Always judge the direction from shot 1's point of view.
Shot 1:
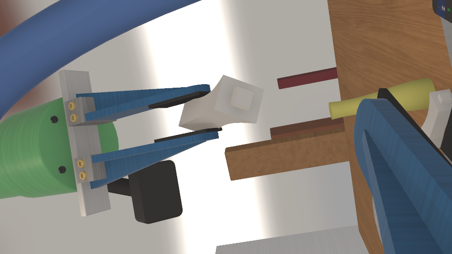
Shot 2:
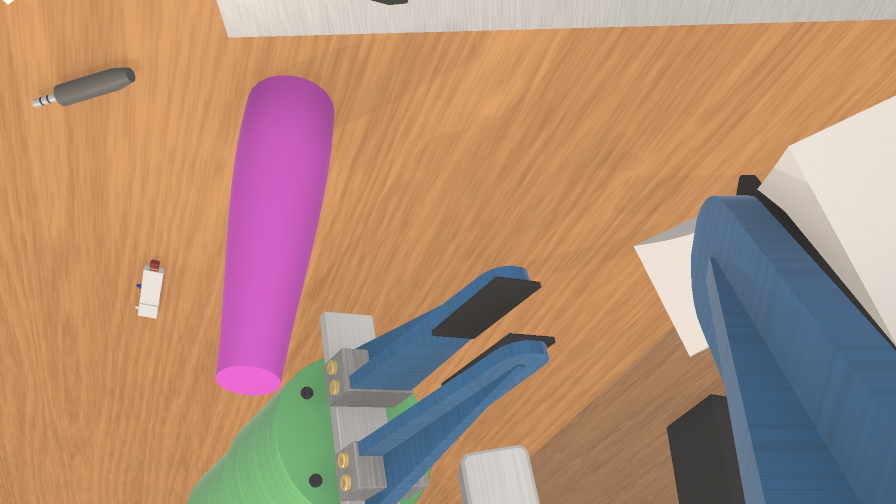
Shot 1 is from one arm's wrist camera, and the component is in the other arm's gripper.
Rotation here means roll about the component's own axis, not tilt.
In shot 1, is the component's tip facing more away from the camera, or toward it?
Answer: toward
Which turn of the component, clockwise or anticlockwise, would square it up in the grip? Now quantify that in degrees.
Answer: 25° anticlockwise
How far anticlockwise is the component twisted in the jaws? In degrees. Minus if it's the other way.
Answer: -25
